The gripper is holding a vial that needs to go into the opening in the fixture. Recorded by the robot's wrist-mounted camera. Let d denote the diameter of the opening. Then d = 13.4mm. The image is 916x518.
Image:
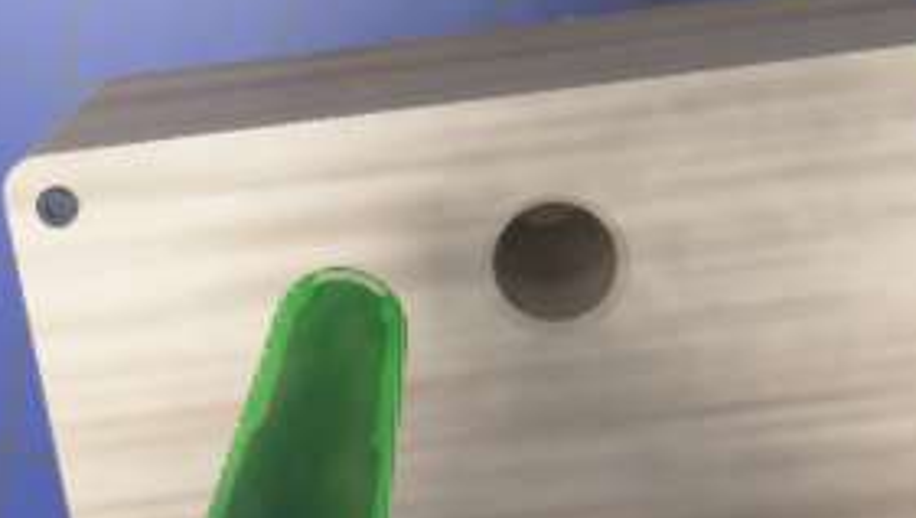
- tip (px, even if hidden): (341, 328)
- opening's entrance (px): (555, 265)
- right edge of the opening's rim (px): (618, 267)
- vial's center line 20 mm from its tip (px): (321, 419)
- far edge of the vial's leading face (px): (341, 385)
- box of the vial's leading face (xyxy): [280, 270, 401, 385]
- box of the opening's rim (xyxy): [492, 204, 618, 325]
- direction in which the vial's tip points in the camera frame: [0.00, -0.28, 0.96]
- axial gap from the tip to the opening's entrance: 43.9 mm
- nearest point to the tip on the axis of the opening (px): (578, 419)
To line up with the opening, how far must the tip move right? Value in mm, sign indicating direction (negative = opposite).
19.7
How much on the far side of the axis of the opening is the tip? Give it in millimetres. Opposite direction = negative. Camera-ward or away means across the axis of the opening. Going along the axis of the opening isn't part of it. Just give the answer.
-7.6
